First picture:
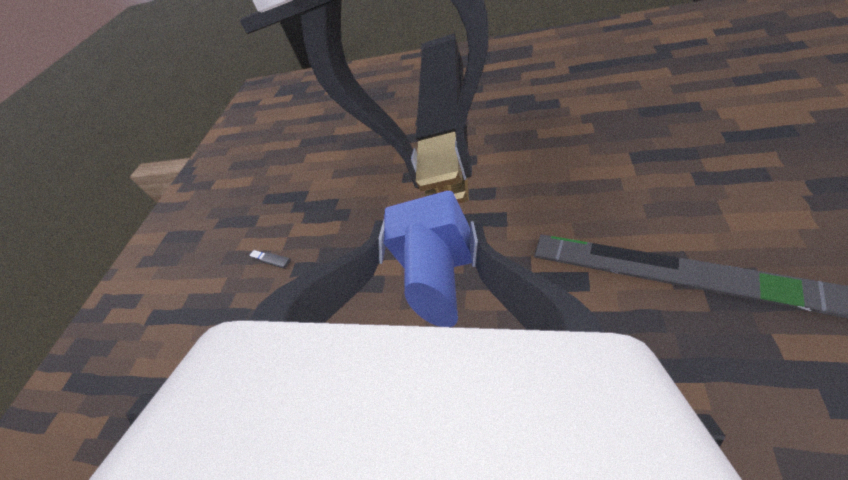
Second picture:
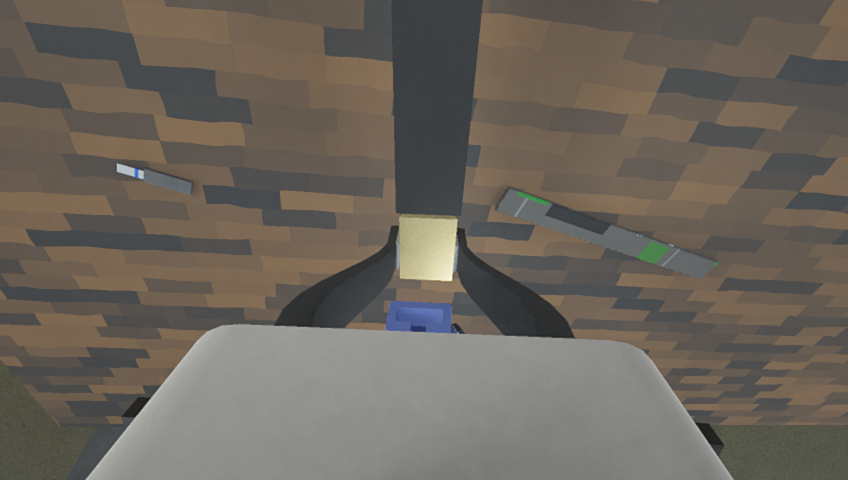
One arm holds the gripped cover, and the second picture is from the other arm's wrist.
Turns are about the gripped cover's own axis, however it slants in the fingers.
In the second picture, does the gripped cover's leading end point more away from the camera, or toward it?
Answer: Toward

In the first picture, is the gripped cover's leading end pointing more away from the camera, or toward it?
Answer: Away

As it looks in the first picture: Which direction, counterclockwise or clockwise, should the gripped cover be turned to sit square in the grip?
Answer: Clockwise

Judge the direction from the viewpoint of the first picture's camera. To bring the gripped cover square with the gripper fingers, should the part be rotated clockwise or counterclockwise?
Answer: Clockwise
